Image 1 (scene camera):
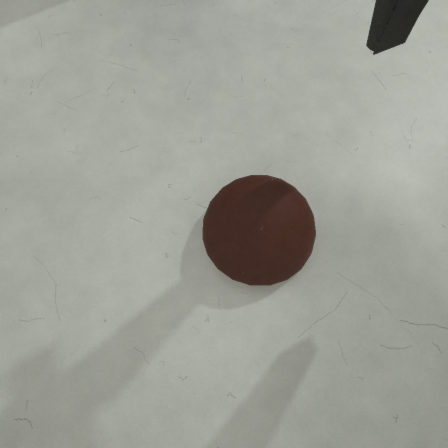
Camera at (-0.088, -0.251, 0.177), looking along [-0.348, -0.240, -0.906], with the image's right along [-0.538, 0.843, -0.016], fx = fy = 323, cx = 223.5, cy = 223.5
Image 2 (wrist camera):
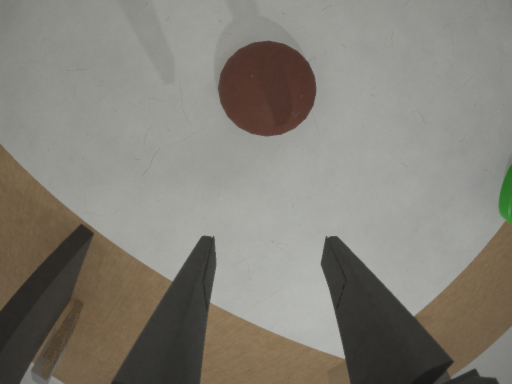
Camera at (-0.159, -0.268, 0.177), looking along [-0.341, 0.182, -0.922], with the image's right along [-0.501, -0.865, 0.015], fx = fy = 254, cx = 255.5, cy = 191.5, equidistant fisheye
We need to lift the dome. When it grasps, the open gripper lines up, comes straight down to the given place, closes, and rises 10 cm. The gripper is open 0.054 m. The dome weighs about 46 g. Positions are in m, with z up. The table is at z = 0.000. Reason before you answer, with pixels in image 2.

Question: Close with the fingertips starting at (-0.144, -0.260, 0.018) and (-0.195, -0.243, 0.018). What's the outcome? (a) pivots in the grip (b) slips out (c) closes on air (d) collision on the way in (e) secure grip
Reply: Open fingertips: (226, 77) and (246, 159)
Their height above the table: 0.018 m
Way in: a finger hits the dome at (240, 72).
Answer: d
